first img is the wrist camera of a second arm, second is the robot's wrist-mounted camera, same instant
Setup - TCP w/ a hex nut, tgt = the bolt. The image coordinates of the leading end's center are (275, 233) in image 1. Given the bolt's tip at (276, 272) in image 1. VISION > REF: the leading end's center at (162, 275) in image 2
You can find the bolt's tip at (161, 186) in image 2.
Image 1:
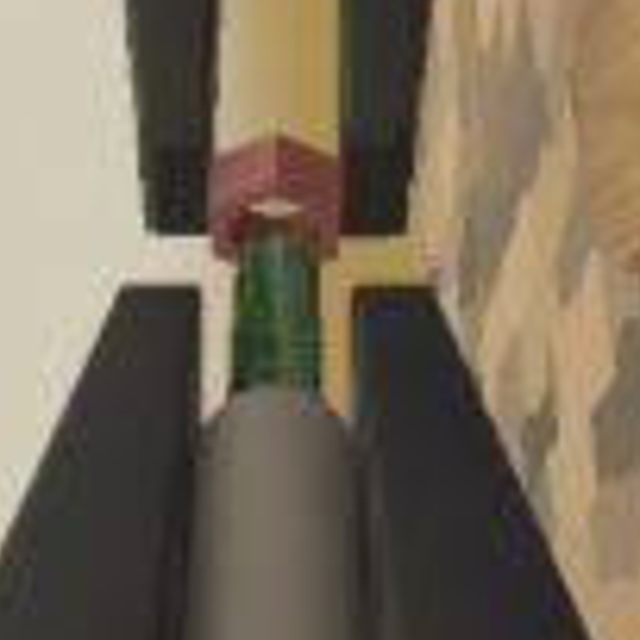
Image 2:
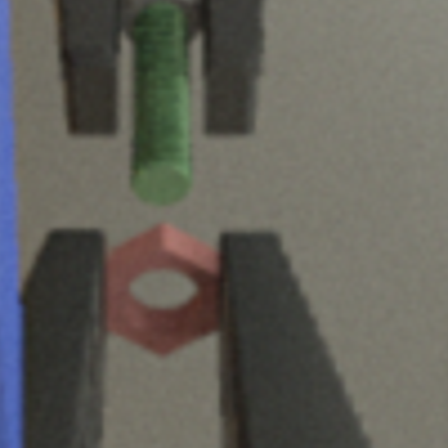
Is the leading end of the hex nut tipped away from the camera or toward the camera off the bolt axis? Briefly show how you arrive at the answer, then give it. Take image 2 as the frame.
If it were straight, the hex nut would be seen about 51° from end-on
It's seen about 28° from end-on
Its tail end leans 51 - 28 = 23° toward the camera, so its leading end points away from the camera
So: away

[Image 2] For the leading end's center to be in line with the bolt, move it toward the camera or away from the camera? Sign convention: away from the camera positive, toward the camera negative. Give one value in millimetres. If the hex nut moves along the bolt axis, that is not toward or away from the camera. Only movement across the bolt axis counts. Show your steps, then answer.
Image 2: leading end at (162, 275), bolt at (161, 186)
Image 1: leading end at (275, 233), bolt at (276, 272)
Let g be the gap along the axis, d the offset away from image 2's camera, and s the offset to the right in image 2
s ≈ 0.1 mm
In image 2 it looks 10.8 mm out along the axis: 0.73 g + 0.68 d = 10.8
In image 1 it looks 3.8 mm out along the axis: 0.44 g - 0.9 d + 0.01 s = 3.8
Solving: g = 12.9 mm, d = 2.1 mm
So: -2.1
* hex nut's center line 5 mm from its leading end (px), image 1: (275, 197)
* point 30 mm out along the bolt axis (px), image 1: (276, 147)
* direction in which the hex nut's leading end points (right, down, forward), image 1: [0.00, 0.74, -0.68]
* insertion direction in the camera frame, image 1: [0.01, 0.42, -0.91]
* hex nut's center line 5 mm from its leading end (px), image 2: (162, 296)
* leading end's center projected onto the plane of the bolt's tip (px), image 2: (162, 197)
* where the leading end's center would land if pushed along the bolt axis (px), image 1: (274, 292)
